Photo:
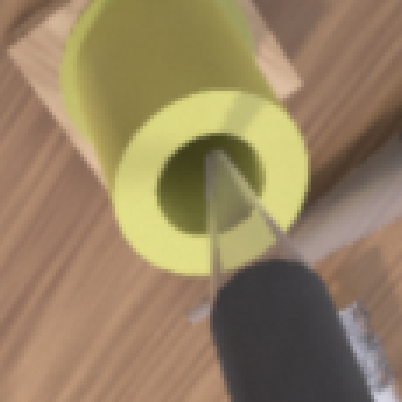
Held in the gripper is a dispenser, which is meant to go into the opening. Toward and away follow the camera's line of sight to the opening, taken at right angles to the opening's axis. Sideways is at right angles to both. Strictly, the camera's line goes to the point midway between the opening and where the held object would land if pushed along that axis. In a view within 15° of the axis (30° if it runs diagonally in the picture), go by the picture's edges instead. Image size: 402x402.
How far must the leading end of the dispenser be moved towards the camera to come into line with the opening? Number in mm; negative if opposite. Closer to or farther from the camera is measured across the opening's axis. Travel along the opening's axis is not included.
-3
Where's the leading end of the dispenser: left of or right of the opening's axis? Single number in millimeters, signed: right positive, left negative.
2
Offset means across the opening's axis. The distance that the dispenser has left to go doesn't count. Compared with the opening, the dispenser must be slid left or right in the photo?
Left
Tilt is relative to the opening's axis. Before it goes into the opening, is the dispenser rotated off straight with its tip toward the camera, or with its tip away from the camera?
It's rotated with its tip away from the camera.
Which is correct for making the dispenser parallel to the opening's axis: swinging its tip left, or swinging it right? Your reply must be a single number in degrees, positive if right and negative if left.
-3
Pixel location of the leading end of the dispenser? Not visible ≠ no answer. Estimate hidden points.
(215, 159)
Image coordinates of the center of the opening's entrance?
(210, 185)
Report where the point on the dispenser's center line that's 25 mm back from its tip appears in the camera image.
(245, 244)
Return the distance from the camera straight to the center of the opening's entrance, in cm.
21.8 cm
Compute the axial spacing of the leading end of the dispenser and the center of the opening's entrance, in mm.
0
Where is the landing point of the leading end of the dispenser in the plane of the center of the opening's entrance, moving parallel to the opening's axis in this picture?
(215, 158)
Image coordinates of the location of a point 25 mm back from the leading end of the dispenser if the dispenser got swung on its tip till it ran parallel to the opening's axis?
(257, 245)
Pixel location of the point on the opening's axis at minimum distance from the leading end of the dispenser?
(210, 186)
